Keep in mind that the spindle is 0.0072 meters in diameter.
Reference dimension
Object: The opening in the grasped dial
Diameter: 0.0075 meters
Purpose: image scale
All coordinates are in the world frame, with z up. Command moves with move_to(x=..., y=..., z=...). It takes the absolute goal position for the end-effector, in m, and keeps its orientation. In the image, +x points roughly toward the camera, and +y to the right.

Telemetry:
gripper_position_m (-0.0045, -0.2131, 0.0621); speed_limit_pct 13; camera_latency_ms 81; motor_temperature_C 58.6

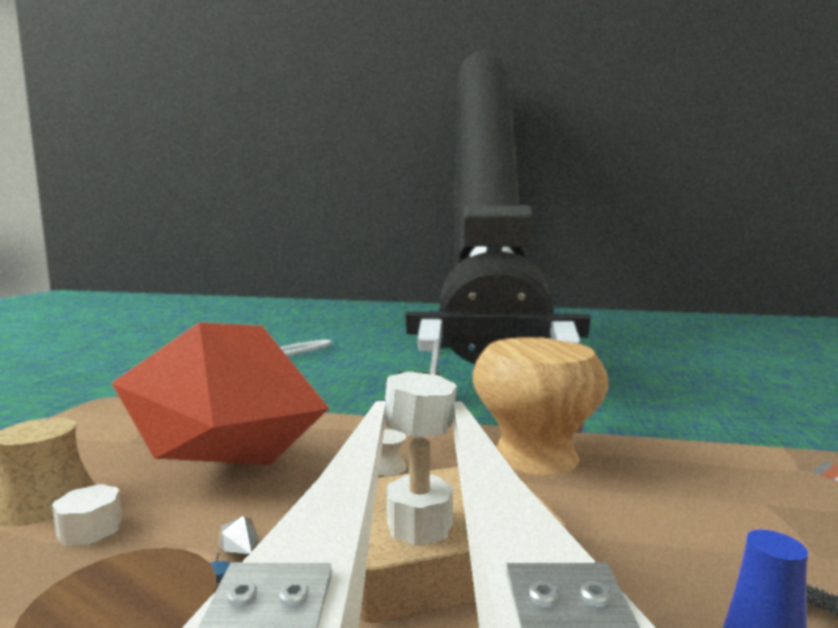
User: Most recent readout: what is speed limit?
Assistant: 13%

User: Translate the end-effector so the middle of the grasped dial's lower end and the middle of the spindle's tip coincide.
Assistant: move_to(x=-0.0055, y=-0.2122, z=0.0554)
